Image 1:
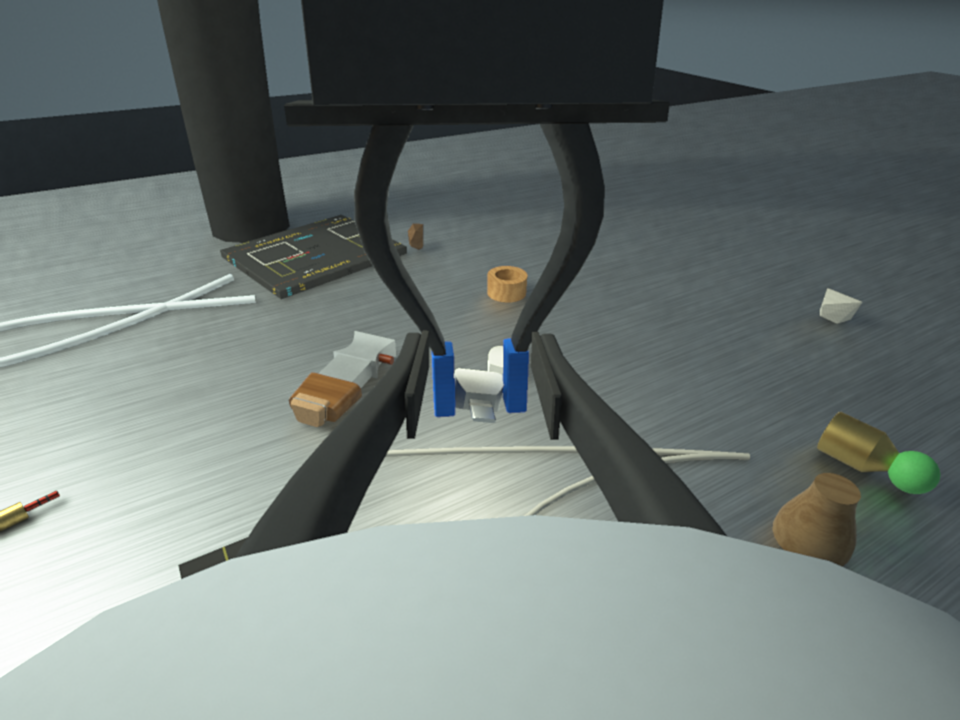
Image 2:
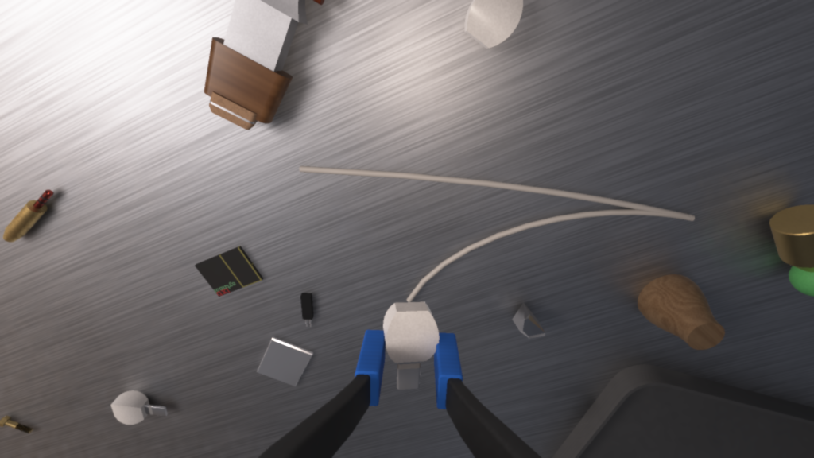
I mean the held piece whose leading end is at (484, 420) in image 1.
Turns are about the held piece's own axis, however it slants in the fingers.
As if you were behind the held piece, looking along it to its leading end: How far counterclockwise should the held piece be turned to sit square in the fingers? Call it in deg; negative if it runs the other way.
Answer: -10
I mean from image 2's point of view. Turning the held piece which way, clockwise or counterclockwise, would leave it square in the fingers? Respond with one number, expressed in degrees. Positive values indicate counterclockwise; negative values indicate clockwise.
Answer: -10
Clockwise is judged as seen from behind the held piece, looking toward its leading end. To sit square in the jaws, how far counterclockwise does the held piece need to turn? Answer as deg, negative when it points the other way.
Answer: -10
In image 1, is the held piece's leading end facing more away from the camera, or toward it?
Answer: toward
